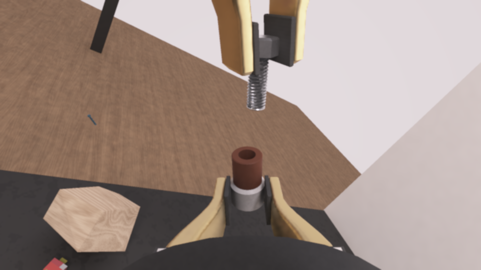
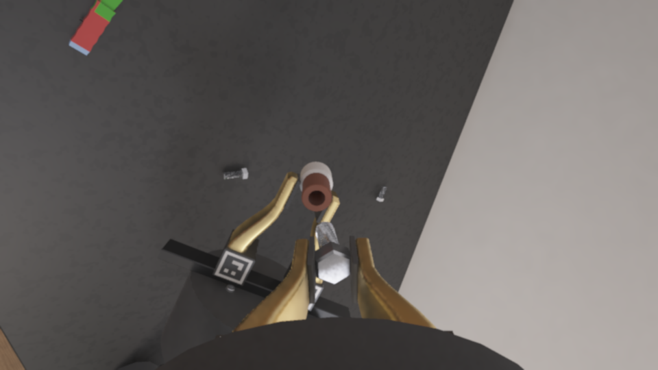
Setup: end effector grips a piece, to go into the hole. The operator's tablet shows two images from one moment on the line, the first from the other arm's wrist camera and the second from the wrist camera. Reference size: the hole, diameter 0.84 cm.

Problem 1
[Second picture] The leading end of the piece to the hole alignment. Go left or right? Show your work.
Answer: Tip at (324, 229), hole at (316, 198)
Gap along the axis ≈ 24.9 mm
Pushed straight in, it lands at (322, 203)
Its miss has a component of 5.7 px right
Scale that way ≈ 2.04 px/mm
Offset = 5.7 / 2.04 = 2.8 mm
Final answer: Left

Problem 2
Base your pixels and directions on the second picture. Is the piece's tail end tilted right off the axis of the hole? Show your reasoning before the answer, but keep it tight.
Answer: Tip at (324, 229)
20 mm back along its center line: (331, 255)
If it were straight, that would be at (326, 256)
The difference has a component of 4.3 px right
At about 2.71 px/mm, that's 4.3 / 2.71 = 1.6 mm
Its tail end leans asin(1.6 / 20) = 5° that way, so its tip points left
Final answer: Yes

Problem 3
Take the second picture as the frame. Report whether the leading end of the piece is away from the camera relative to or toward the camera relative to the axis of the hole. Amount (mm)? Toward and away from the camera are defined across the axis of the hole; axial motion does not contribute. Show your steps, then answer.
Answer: The second picture: tip at (324, 229), hole at (316, 198)
The first picture: tip at (255, 107), hole at (247, 154)
Let g be the gap along the axis, d the offset away from the second picture's camera, and s the offset to the right in the second picture
s ≈ 2.8 mm
In the second picture it looks 13.3 mm out along the axis: 0.42 g + 0.91 d - 0.02 s = 13.3
In the first picture it looks 19.6 mm out along the axis: 0.82 g - 0.5 d + 0.29 s = 19.6
Solving: g = 24.9 mm, d = 3.2 mm
Final answer: Away, 3.2 mm
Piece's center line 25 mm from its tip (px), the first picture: (260, 44)
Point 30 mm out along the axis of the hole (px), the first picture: (245, 95)
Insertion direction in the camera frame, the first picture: [0.03, 0.86, 0.51]
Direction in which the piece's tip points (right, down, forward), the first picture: [-0.03, 0.88, 0.47]
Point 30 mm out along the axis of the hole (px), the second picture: (318, 229)
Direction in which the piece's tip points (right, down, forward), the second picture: [-0.13, -0.37, 0.92]
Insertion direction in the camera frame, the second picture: [-0.05, -0.39, 0.92]
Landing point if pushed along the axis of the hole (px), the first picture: (255, 155)
